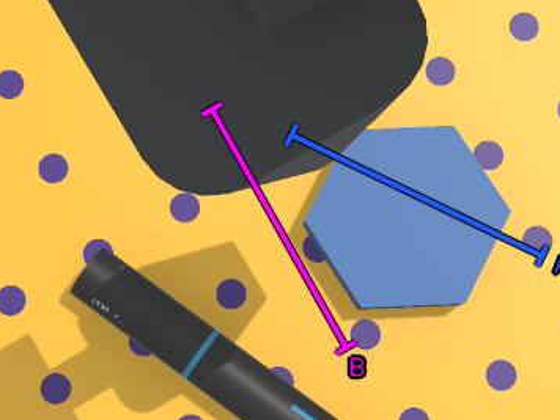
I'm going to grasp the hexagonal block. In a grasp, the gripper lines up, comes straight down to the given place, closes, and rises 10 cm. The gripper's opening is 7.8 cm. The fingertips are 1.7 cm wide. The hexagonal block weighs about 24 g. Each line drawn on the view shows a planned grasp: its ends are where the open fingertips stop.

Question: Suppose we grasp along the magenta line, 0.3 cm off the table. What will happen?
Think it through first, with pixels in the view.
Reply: Open fingertips: (211, 109) and (346, 347)
Way in: clear.
The fingers overlap it by 0.9 cm from their tips.
They only catch its edge, so the first finger pushes it aside.
Answer: A finger catches its edge, and pushes it aside.
